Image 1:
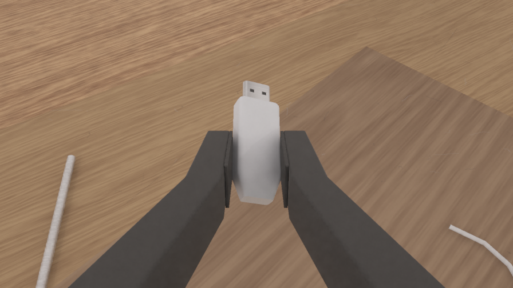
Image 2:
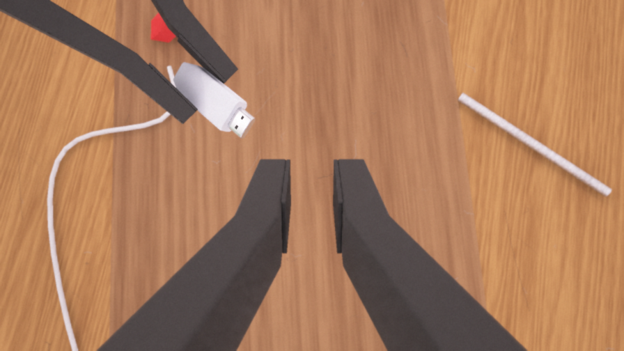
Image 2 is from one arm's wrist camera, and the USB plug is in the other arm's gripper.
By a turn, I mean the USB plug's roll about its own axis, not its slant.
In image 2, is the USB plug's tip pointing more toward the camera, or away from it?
toward

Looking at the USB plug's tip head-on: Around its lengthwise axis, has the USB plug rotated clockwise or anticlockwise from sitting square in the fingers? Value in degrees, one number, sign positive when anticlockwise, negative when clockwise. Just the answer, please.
+22

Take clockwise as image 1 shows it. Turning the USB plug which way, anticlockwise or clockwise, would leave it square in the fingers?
anticlockwise

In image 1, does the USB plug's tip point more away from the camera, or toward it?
away

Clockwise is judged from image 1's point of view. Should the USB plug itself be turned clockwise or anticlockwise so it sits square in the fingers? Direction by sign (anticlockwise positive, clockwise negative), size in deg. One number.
+22
